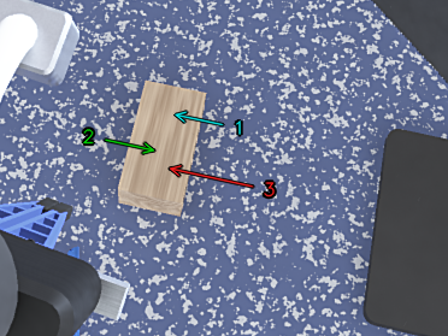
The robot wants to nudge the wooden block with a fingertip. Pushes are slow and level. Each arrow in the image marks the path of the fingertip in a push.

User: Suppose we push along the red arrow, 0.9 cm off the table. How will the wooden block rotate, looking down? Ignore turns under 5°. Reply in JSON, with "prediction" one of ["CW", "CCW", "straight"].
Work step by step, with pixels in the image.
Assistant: The push goes from (252, 186) to (170, 168).
In the image, it goes mostly left.
The center of mass is at (162, 147).
The push's line passes below the center of mass.
Pushing left, below the center of mass, turns it clockwise.
Answer: {"prediction": "CW"}
